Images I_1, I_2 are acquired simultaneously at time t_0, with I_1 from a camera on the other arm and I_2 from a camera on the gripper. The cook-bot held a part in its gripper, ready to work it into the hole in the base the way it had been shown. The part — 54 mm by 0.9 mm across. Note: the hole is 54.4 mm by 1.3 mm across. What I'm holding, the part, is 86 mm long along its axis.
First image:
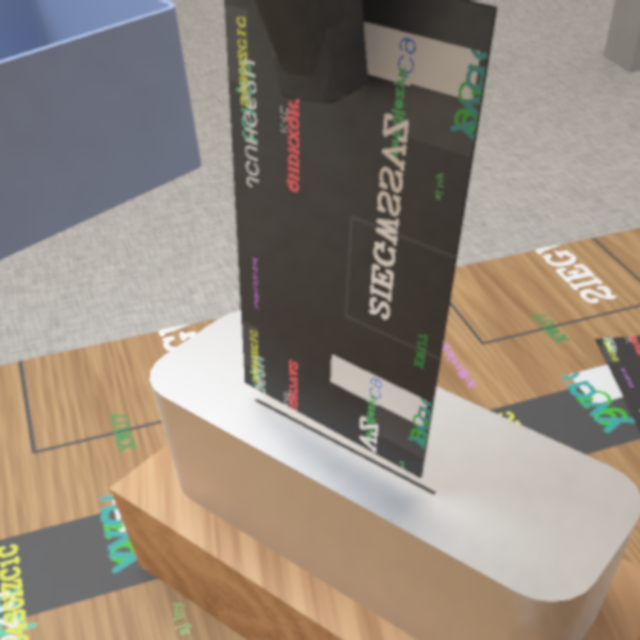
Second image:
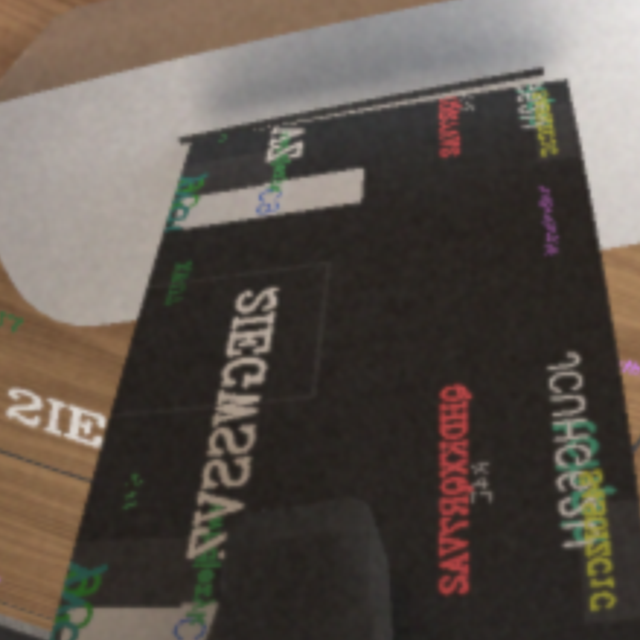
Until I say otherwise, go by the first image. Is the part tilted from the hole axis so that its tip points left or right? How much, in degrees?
4 degrees left

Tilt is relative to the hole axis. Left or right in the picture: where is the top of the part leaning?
Right

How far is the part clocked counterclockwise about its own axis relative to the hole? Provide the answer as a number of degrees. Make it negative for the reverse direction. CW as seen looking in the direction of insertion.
-2

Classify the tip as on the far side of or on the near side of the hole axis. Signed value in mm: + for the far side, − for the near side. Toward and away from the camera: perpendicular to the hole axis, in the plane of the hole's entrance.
1.8

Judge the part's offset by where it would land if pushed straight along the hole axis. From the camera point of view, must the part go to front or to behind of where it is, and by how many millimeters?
To front, 1.8 mm

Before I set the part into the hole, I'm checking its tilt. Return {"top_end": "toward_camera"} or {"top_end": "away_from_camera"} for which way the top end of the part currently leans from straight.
{"top_end": "away_from_camera"}

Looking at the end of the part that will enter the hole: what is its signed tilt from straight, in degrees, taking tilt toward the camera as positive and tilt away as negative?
5°

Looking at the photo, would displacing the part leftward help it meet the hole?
No

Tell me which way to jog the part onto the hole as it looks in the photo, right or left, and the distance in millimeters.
Right, 2.7 millimeters
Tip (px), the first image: (328, 427)
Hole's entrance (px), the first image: (340, 443)
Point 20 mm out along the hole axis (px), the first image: (337, 375)
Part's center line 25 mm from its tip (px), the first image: (332, 331)
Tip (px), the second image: (373, 111)
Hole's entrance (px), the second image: (354, 106)
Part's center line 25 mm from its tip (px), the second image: (364, 230)
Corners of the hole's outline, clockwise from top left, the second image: (183, 136), (535, 68), (537, 76), (186, 143)
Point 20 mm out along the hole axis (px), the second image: (339, 179)
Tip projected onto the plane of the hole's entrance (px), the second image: (375, 100)
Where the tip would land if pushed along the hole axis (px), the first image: (328, 439)
